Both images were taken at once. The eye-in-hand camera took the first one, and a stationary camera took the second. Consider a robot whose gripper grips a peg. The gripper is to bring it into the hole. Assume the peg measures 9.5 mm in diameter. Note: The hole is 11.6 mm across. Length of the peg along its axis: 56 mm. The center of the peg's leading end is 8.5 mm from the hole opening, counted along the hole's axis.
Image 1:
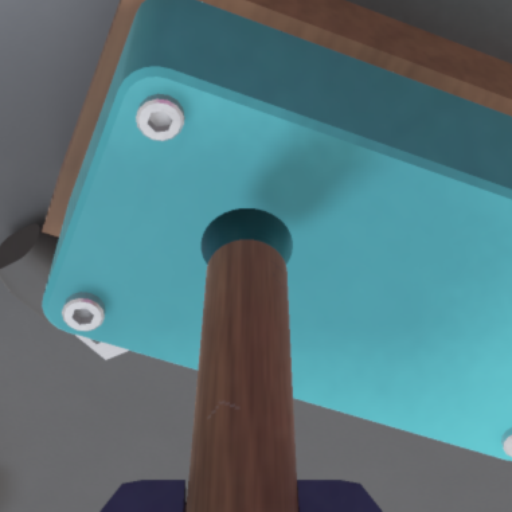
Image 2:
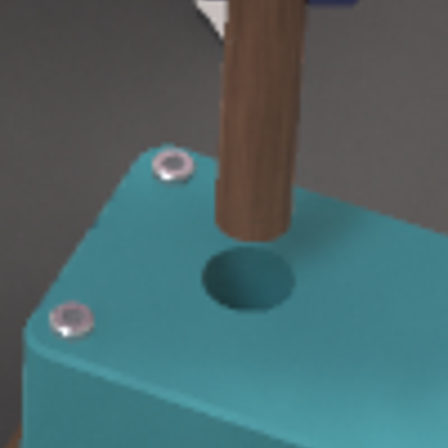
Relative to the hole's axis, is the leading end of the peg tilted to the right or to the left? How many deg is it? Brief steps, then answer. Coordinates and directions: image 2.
Leading end at (252, 218)
30 mm back along its center line: (265, 19)
If it were straight, that would be at (269, 31)
The difference has a component of 4.8 px to the left
At about 8.57 px/mm, that's 4.8 / 8.57 = 0.6 mm
Its rear end leans asin(0.6 / 30) = 1° that way, so its leading end points to the right
Final answer: Right, 1°
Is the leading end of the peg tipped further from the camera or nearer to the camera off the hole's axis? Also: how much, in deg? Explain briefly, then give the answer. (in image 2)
If it were straight, the peg would be seen about 47° from end-on
It's seen about 51° from end-on
Its rear end leans 51 - 47 = 4° further from the camera, so its leading end points nearer to the camera
Final answer: Nearer, 4°
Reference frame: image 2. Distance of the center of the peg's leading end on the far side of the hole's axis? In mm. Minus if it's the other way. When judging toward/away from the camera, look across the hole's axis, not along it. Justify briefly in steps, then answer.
Image 2: leading end at (252, 218), hole at (248, 279)
Image 1: leading end at (246, 274), hole at (246, 246)
Let g be the gap along the axis, d the offset away from image 2's camera, and s the offset to the right in image 2
s ≈ -0.1 mm
In image 2 it looks 7.5 mm out along the axis: 0.72 g + 0.7 d = 7.5
In image 1 it looks 3.3 mm out along the axis: 0.58 g - 0.81 d + 0.04 s = 3.3
Solving: g = 8.5 mm, d = 2.0 mm
Final answer: 2.0
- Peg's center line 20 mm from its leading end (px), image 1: (244, 384)
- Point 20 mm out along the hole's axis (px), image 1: (247, 354)
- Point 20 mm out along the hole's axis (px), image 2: (259, 160)
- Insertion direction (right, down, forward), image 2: [-0.08, 0.72, 0.69]
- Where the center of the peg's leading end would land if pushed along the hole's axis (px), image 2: (248, 267)
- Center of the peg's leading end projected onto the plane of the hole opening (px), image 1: (246, 233)
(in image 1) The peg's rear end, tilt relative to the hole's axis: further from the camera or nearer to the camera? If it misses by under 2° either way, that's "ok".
Nearer
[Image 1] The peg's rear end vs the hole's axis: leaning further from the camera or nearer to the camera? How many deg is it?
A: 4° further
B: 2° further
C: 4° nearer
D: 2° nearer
C
